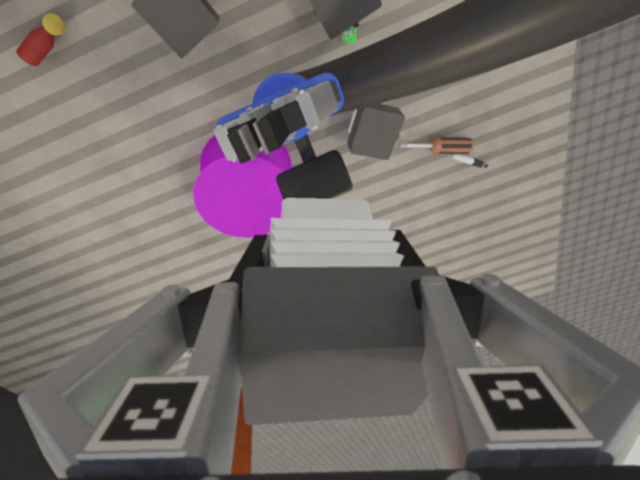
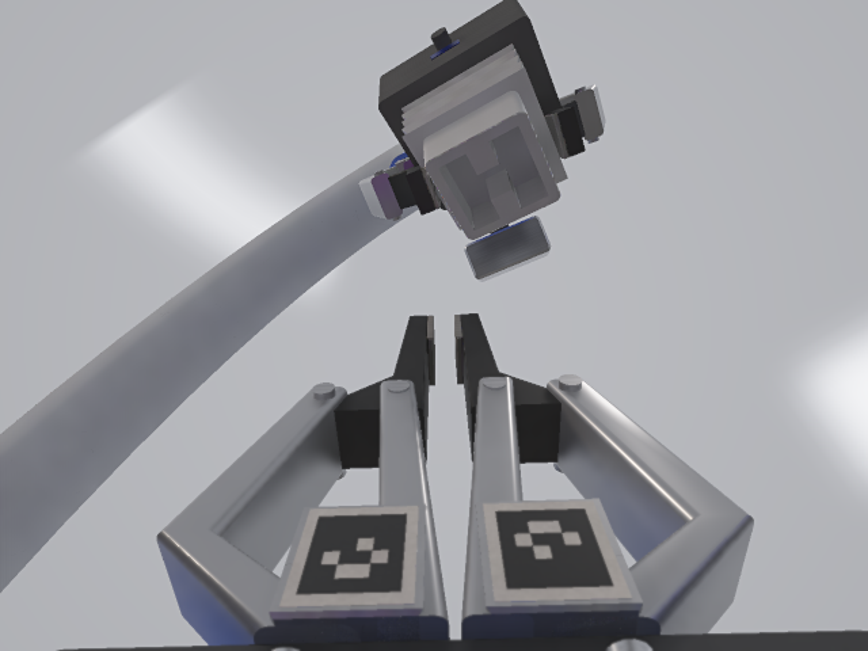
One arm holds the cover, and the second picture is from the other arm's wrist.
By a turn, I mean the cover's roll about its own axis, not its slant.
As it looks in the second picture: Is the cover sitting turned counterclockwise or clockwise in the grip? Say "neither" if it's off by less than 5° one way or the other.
Counterclockwise
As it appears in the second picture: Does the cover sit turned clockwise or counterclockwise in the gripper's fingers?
Counterclockwise
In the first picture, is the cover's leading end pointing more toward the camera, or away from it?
Away
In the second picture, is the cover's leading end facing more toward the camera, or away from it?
Toward
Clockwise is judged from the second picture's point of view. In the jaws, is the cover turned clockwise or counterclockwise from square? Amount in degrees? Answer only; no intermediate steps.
Counterclockwise, 9°
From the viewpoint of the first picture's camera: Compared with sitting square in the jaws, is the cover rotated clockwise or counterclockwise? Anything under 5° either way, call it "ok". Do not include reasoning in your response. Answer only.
Clockwise
